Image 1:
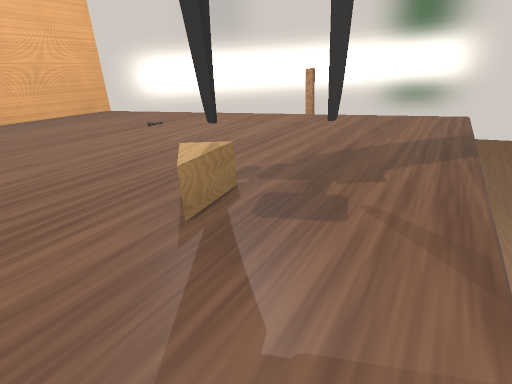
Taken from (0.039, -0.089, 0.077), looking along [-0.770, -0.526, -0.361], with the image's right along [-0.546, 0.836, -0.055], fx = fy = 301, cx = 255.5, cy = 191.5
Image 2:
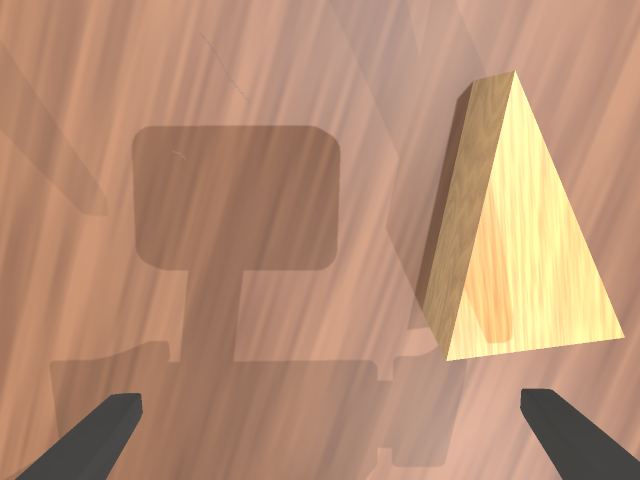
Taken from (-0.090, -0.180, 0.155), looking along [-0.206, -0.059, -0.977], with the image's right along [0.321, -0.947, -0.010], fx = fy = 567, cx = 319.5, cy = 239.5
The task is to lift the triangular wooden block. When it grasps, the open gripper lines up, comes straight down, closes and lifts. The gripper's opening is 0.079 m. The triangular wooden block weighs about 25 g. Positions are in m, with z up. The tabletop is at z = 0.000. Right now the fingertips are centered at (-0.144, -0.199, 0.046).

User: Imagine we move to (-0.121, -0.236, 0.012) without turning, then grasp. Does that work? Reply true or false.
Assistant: true

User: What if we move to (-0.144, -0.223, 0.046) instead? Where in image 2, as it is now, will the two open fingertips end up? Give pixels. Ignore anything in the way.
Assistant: (248, 436) and (623, 432)

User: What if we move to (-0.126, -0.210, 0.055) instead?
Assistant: (208, 358) and (630, 352)

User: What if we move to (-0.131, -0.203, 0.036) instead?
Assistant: (188, 332) and (544, 327)

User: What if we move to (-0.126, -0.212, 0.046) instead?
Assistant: (224, 345) and (614, 340)

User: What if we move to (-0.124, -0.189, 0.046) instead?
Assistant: (119, 302) and (513, 296)

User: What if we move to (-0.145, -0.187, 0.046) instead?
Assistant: (84, 387) and (463, 382)
